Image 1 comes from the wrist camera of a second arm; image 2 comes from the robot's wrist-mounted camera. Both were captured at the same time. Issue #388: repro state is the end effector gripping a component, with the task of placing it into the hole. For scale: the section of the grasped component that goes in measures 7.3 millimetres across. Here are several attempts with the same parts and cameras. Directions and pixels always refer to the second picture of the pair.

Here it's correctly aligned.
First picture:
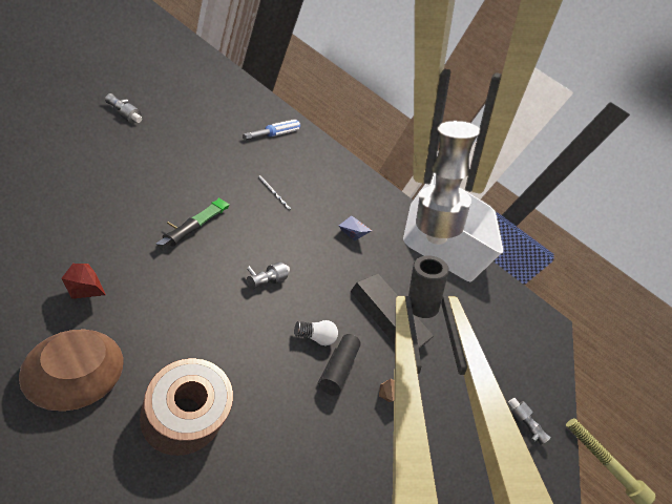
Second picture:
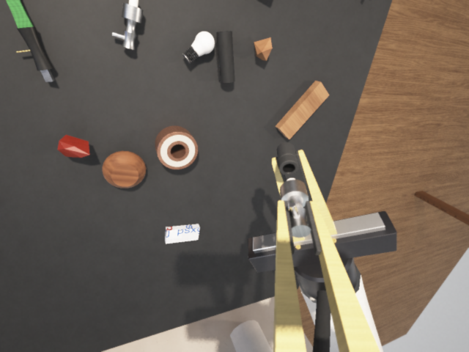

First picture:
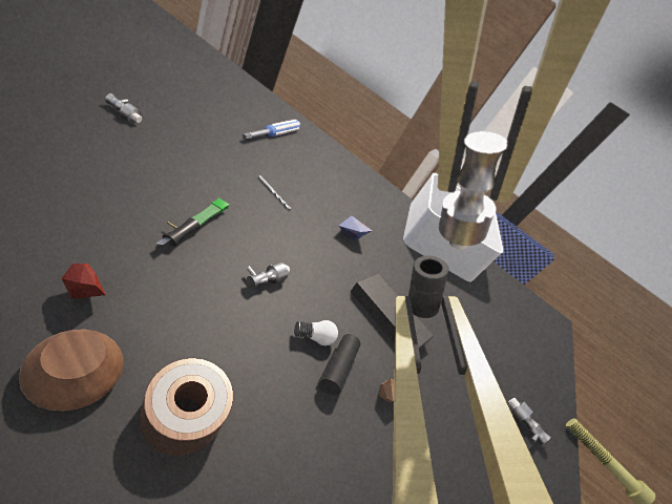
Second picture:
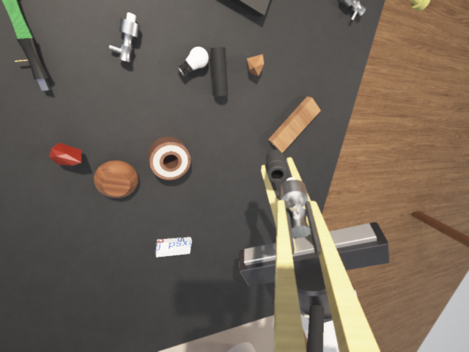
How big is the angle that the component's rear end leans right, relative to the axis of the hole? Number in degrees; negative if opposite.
-0.9
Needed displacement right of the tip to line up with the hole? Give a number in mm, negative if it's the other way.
-8
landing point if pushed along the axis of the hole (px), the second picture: [288, 171]

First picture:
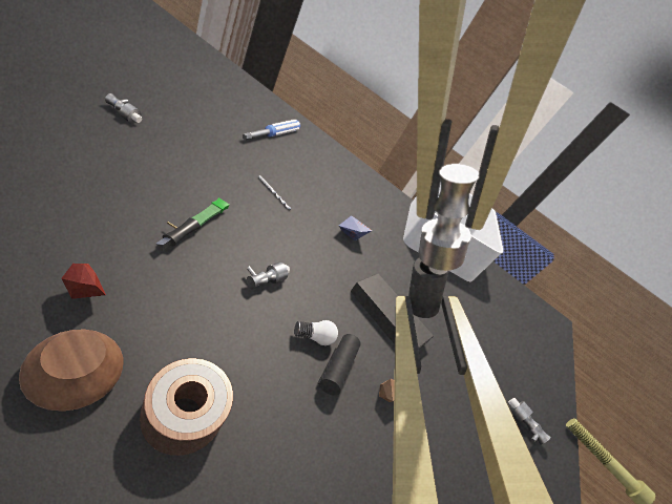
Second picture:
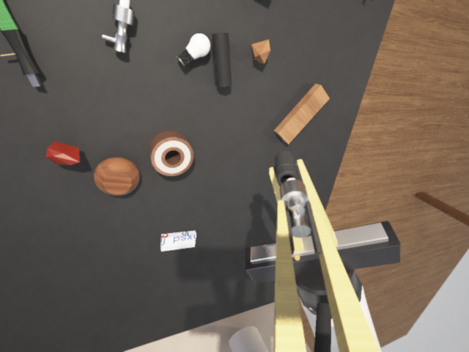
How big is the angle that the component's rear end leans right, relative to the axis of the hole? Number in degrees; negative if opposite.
0.0
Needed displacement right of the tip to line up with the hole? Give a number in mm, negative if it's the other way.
-2
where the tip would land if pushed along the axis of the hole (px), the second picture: [291, 180]

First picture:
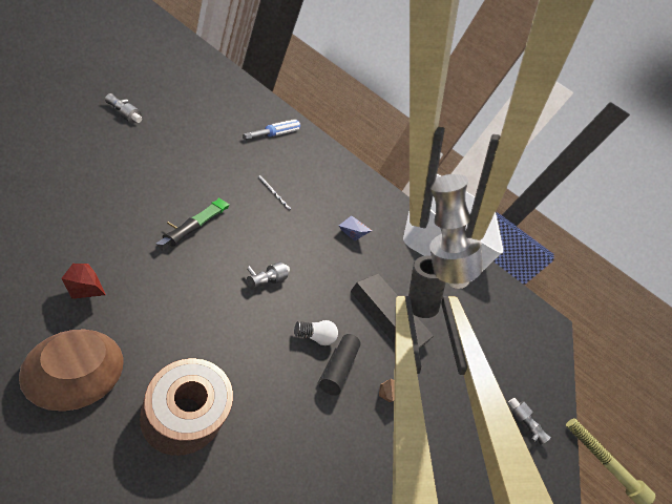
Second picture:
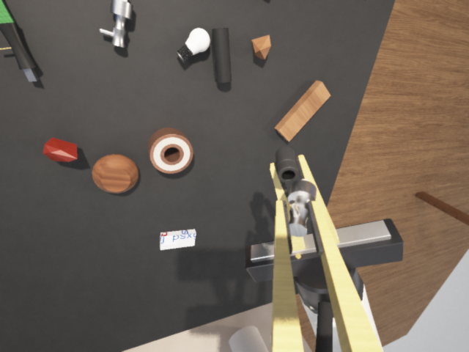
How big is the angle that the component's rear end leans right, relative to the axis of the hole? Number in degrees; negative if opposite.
-14.7
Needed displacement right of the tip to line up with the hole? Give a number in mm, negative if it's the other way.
-9
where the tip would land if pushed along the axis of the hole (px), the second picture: [304, 182]
